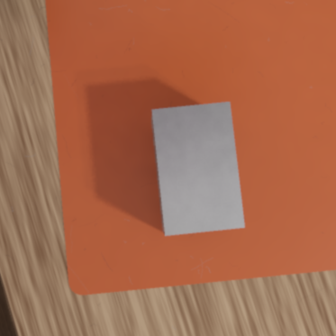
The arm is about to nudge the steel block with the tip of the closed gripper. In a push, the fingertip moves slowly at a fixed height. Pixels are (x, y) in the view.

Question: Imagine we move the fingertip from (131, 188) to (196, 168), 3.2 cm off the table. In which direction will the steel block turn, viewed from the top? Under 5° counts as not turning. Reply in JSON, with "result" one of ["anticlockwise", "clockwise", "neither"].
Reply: {"result": "neither"}
